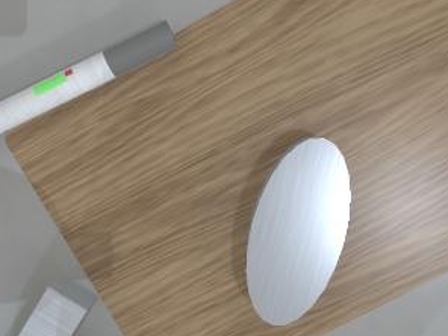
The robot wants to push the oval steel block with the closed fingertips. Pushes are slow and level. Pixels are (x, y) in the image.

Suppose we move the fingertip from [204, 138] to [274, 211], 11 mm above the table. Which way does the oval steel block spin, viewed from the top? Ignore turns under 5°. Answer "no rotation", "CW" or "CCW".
no rotation
